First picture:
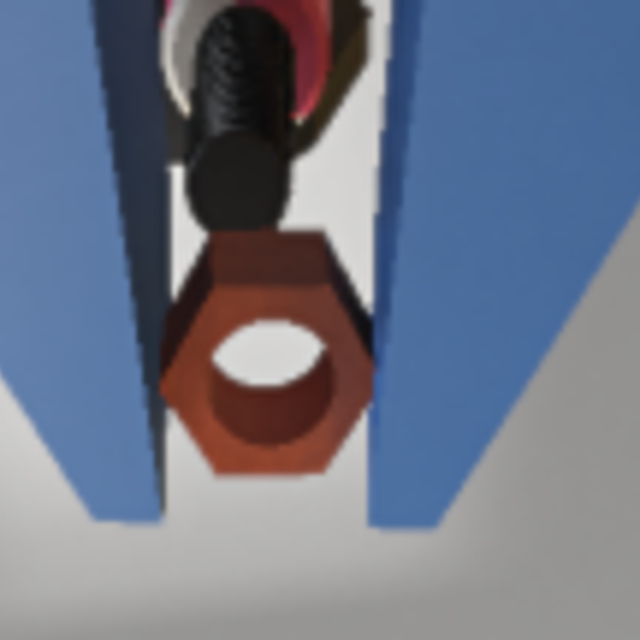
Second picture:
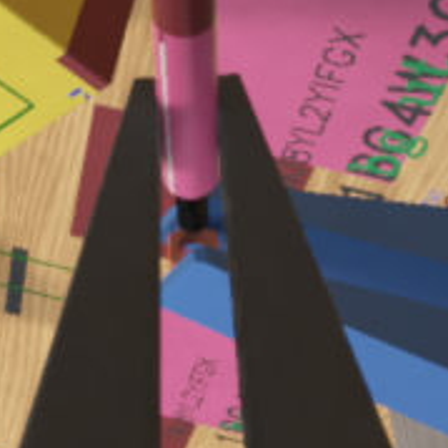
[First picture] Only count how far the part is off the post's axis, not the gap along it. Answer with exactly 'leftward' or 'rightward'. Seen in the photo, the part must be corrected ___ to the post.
leftward

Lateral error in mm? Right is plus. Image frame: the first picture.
1.9 mm

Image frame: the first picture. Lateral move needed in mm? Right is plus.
-1.9 mm
